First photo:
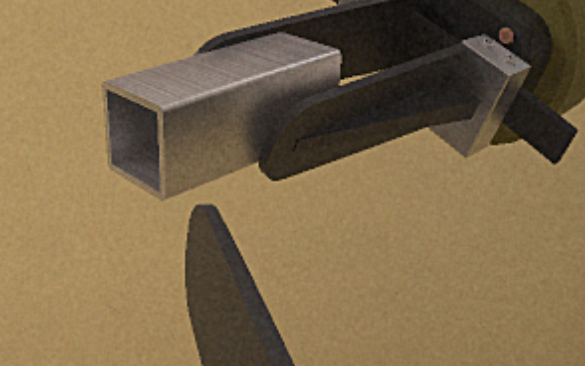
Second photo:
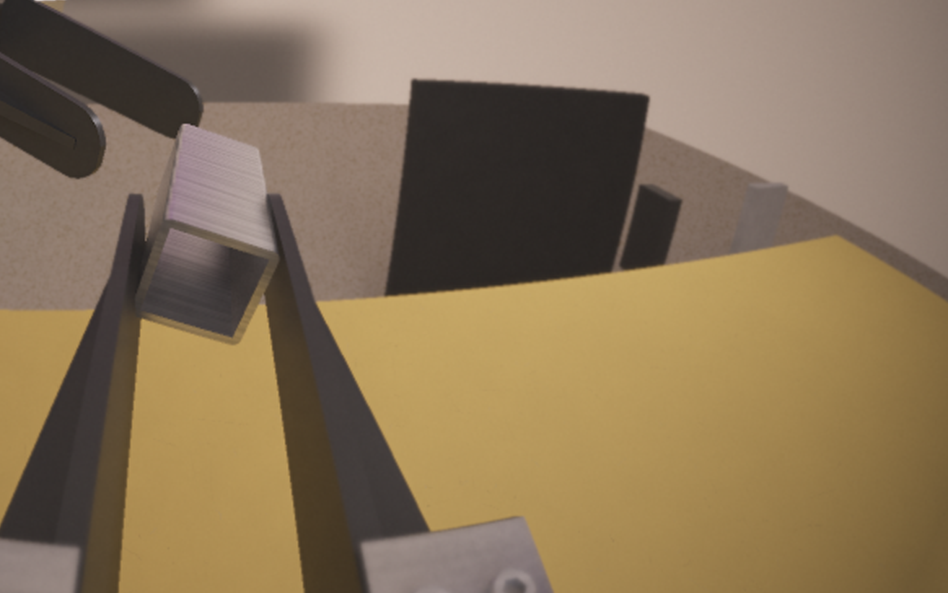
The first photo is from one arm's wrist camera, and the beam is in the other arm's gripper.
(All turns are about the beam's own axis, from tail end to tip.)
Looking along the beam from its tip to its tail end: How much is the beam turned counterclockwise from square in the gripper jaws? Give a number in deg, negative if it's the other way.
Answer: 19
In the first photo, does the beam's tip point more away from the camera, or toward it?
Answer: Toward
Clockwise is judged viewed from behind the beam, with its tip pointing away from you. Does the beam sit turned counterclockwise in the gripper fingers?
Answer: No
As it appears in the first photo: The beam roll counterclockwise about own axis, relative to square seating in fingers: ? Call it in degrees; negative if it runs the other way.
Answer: 19
